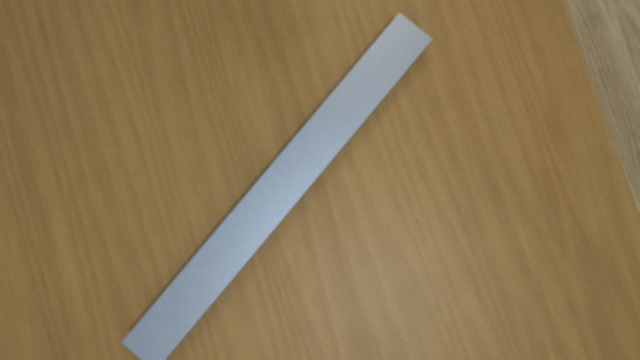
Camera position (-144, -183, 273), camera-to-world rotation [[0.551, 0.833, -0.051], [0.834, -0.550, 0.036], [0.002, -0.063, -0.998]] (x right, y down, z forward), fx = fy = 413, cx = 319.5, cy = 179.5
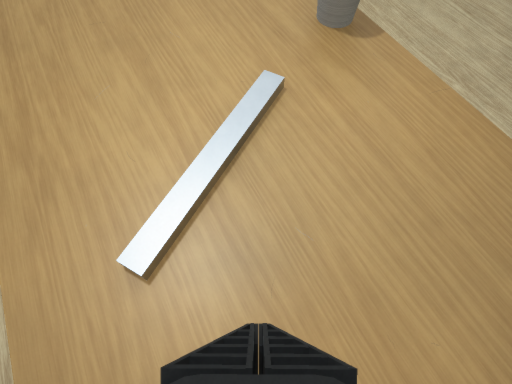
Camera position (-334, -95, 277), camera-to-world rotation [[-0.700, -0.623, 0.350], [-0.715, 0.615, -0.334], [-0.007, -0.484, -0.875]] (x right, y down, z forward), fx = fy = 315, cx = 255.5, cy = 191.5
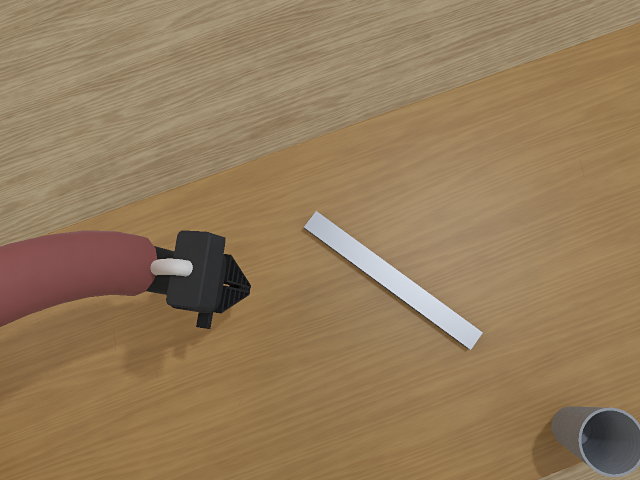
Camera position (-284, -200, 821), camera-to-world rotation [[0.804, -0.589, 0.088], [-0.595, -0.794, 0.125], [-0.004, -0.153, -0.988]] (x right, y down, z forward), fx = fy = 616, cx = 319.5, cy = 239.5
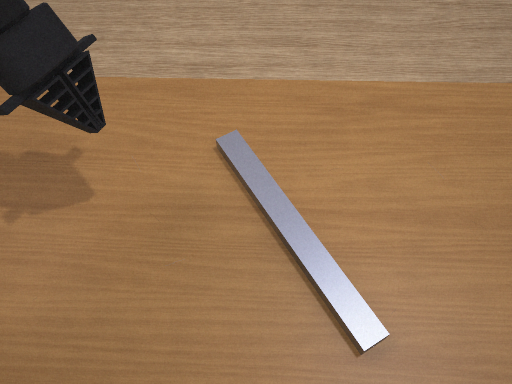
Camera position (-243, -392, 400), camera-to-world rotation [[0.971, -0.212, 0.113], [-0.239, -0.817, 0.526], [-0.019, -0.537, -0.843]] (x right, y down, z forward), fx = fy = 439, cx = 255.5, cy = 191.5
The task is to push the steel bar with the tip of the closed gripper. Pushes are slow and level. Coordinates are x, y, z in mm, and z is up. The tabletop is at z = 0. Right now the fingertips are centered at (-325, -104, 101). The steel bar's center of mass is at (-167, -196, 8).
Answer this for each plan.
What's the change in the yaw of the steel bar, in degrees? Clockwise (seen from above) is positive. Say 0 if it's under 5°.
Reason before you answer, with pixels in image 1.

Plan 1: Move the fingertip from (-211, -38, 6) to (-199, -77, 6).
Center of mass: (282, 187)
Path: (445, 1) to (407, 47)
Looking along the push, its line passes 4 mm left of the center of mass.
That leaves almost no lever to turn it.
Answer: 0
